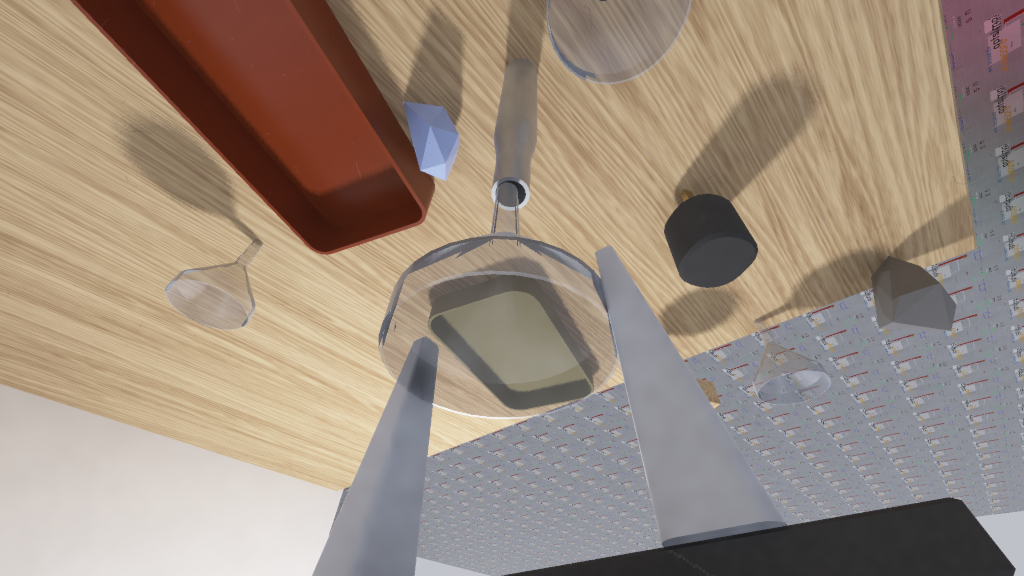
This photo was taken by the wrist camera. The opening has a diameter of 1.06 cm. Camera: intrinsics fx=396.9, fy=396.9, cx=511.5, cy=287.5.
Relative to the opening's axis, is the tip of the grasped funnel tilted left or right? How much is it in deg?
2° left
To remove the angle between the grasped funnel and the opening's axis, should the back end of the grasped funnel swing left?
Yes
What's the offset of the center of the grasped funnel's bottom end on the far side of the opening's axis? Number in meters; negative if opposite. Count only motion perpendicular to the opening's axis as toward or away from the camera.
-0.0014
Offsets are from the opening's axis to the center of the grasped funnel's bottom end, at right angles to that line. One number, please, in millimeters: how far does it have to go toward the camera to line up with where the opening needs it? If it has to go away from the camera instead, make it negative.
-1.4 mm
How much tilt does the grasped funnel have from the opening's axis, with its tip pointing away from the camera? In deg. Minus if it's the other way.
1
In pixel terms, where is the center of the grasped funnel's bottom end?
(507, 192)
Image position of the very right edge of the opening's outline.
(525, 195)
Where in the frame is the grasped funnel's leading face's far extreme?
(506, 201)
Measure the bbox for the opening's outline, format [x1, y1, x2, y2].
[495, 180, 525, 207]
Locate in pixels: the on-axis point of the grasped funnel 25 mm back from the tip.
(505, 235)
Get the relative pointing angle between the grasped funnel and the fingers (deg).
2
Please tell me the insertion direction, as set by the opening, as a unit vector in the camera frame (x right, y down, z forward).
[0.05, -0.71, 0.71]
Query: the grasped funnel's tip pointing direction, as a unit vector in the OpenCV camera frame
[0.01, -0.69, 0.72]
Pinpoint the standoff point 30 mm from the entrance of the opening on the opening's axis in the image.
(505, 249)
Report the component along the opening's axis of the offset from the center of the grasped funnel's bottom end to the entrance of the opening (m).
0.0011
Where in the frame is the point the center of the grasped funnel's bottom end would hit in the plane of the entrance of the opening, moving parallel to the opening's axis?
(507, 190)
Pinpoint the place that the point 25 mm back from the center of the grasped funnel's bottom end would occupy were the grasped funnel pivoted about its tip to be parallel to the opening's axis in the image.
(502, 237)
